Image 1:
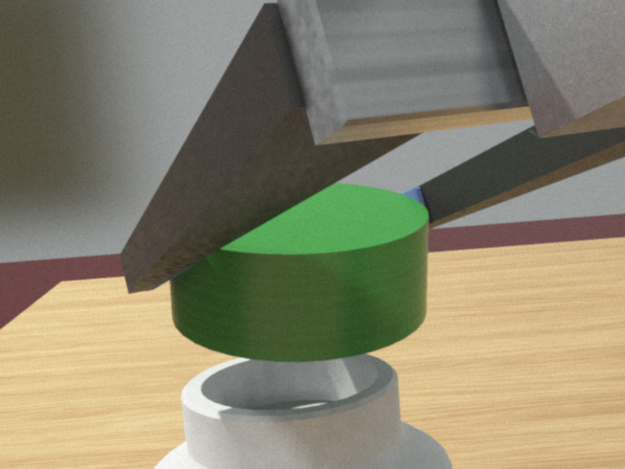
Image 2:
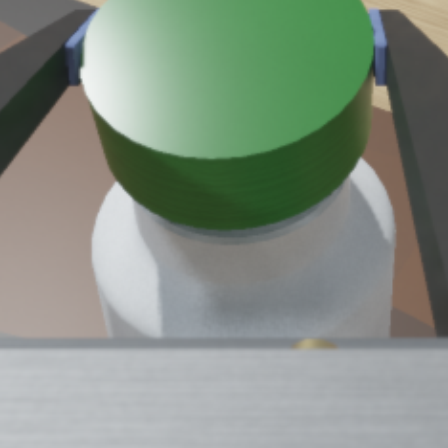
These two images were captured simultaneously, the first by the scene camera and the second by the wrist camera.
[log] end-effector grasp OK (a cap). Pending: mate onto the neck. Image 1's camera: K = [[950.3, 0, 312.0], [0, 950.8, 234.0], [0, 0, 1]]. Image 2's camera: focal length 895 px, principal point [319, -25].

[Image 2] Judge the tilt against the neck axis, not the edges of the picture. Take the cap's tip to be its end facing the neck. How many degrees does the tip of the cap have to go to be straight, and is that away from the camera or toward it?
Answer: 8.4°, toward the camera

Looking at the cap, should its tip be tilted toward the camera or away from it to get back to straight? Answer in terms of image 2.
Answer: toward

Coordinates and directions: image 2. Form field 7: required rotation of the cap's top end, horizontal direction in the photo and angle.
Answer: Right, 2.1°

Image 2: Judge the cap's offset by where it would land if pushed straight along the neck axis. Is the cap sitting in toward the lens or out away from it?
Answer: in

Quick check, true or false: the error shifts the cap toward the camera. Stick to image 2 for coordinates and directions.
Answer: True
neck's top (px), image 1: [289, 378]
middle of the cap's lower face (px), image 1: [299, 309]
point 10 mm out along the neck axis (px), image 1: [285, 336]
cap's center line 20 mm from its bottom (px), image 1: [297, 222]
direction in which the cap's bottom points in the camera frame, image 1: [0.02, 0.96, 0.29]
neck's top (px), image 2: [239, 153]
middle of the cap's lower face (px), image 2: [237, 113]
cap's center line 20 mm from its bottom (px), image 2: [229, 46]
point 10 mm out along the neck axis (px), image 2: [237, 120]
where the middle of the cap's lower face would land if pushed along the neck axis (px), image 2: [241, 172]
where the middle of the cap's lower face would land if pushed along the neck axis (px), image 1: [305, 383]
